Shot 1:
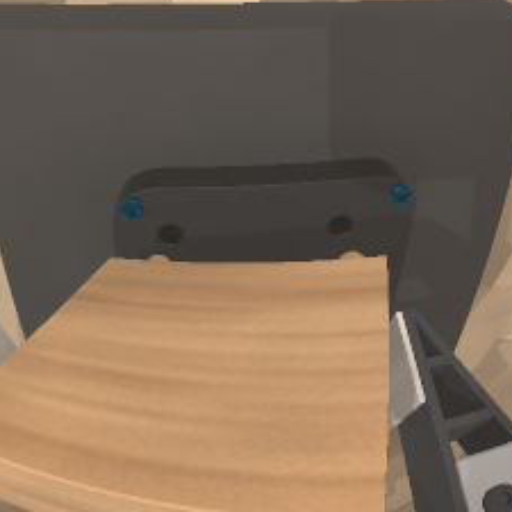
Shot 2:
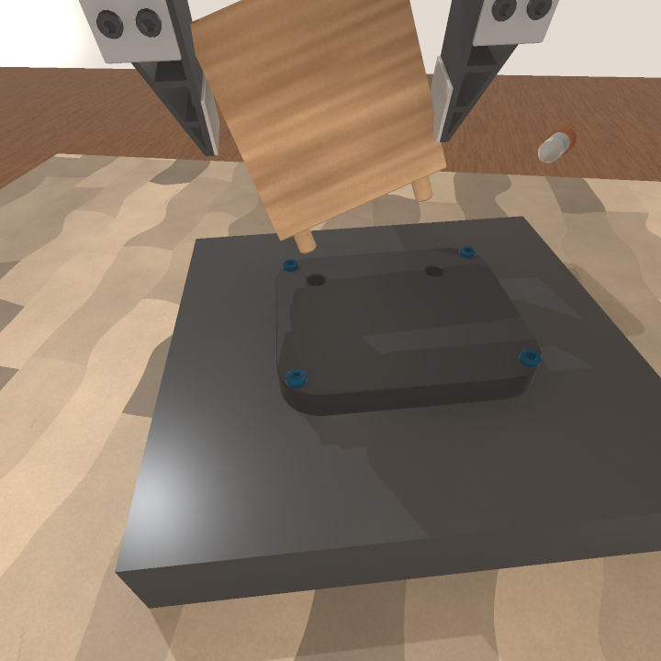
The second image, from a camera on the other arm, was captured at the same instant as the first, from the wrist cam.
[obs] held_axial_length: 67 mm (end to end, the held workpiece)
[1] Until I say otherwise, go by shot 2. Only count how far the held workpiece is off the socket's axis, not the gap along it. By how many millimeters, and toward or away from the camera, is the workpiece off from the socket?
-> 4 mm away from the camera.

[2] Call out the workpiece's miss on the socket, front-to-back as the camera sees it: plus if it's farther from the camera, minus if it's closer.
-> +4 mm

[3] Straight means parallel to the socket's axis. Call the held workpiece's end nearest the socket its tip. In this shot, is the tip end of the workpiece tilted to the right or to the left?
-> It's tilted to the right.

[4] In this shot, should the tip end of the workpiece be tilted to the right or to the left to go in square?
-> It should be tilted to the left.
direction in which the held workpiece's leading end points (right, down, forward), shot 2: [0.35, 0.79, 0.51]

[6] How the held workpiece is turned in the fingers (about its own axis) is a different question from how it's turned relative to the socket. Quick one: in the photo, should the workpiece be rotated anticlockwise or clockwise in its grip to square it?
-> It should be rotated clockwise in its grip.

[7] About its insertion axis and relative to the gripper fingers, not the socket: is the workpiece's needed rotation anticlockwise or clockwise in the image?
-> clockwise
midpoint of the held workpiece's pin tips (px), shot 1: (252, 266)

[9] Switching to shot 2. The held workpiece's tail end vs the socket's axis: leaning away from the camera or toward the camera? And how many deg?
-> away, 8°

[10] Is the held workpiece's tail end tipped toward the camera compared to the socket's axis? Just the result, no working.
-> no
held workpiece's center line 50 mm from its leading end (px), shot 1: (174, 431)

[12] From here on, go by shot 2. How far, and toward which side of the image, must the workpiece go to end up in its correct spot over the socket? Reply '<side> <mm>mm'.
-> right 4mm

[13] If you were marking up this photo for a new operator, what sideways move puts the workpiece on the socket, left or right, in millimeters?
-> Right, 4 mm
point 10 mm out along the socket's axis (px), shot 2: (377, 250)
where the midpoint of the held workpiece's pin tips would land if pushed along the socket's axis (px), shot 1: (245, 218)
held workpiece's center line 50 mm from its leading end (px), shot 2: (310, 57)

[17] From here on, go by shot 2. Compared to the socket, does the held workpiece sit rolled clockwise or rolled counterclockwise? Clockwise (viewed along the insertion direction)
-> counterclockwise

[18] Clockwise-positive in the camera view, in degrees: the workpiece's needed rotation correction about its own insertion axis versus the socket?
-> 9°
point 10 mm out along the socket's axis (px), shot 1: (261, 258)
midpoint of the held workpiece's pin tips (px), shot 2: (366, 224)
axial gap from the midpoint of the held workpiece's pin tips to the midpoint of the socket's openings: 17 mm
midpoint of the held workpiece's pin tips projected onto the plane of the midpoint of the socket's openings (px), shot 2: (365, 268)
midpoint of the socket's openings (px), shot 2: (375, 275)
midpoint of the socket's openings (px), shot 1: (257, 232)

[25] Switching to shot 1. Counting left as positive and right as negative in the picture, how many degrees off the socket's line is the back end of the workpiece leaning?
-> 16°

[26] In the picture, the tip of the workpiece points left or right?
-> right
